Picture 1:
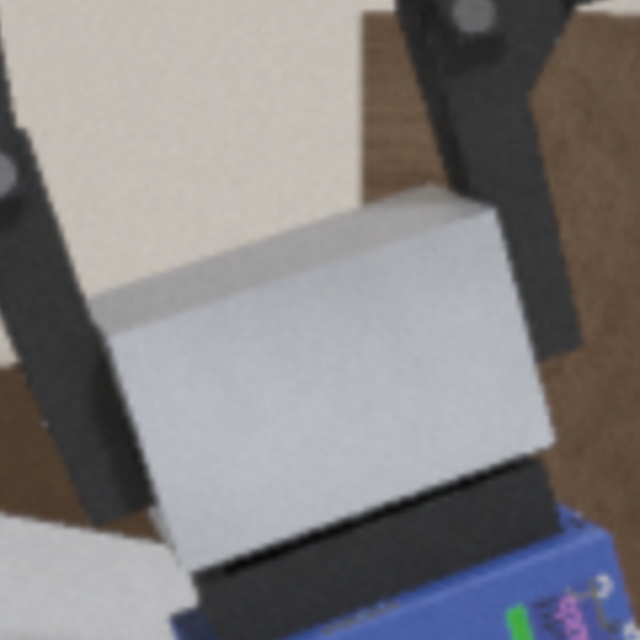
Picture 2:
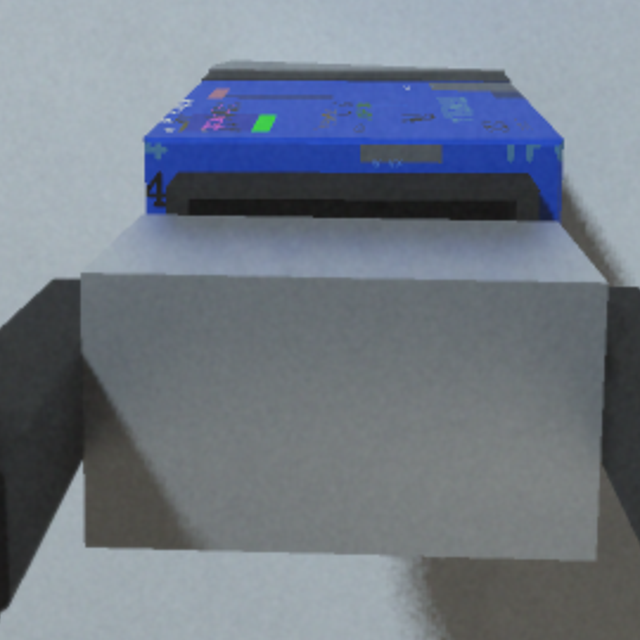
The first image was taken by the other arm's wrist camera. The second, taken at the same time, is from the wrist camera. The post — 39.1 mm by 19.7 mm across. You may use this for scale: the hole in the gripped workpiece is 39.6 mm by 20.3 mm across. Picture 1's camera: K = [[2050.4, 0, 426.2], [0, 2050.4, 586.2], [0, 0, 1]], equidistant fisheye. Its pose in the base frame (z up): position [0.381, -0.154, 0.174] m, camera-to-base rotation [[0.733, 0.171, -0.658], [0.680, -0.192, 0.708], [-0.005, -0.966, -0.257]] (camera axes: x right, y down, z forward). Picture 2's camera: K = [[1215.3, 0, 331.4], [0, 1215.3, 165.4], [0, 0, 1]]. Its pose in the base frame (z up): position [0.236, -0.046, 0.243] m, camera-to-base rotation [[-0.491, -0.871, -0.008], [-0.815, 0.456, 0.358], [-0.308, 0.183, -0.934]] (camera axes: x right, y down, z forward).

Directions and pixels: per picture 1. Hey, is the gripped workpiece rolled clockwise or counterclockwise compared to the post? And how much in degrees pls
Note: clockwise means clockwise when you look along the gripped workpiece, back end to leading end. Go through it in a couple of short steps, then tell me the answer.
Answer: Across its leading end, its midline runs from (166, 545) to (520, 420)
Matched to the post, that would run from (167, 545) to (519, 420)
So it's rolled about 1° clockwise
So: 1 degree clockwise

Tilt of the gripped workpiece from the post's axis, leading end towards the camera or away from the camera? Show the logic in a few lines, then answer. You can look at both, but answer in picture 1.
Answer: If it were straight, the gripped workpiece would be seen about 75° from end-on
It's seen about 72° from end-on
Its back end leans 75 - 72 = 3° towards the camera, so its leading end points away from the camera
So: Away

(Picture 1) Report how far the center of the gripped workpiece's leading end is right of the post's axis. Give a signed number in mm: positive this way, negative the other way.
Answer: -0.4

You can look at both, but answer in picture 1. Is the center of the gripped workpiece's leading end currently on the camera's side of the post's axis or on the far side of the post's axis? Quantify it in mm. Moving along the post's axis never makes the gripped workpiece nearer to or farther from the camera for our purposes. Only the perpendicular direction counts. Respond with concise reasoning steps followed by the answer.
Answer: Picture 1: leading end at (345, 481), post at (357, 504)
Picture 2: leading end at (347, 329), post at (351, 279)
Let g be the gap along the axis, d the offset away from picture 1's camera, and s the offset to the right in picture 1
s ≈ -0.4 mm
In picture 1 it looks 2.9 mm out along the axis: 0.96 g + 0.28 d = 2.9
In picture 2 it looks 5.2 mm out along the axis: 0.28 g + 0.95 d - 0.14 s = 5.2
Solving: g = 1.6 mm, d = 4.9 mm
So: 4.9 mm to the far side

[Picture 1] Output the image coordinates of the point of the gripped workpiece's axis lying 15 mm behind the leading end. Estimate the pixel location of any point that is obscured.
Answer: (309, 359)

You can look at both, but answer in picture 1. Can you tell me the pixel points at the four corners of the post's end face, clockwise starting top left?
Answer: (178, 545), (489, 431), (545, 462), (208, 587)

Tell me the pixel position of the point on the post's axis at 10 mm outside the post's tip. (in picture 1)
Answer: (330, 421)

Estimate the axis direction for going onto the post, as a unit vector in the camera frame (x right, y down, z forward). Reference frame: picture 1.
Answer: [0.28, 0.90, 0.32]

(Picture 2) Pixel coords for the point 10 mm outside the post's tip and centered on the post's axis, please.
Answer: (350, 308)

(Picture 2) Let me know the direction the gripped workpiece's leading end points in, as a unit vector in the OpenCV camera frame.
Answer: [0.03, -0.14, 0.99]

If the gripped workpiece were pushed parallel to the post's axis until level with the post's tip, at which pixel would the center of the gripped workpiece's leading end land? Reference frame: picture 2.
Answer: (347, 324)

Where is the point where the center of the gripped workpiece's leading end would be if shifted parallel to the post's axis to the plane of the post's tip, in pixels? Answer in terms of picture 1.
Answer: (349, 494)

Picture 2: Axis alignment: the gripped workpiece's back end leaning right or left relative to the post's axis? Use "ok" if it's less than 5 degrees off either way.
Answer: ok
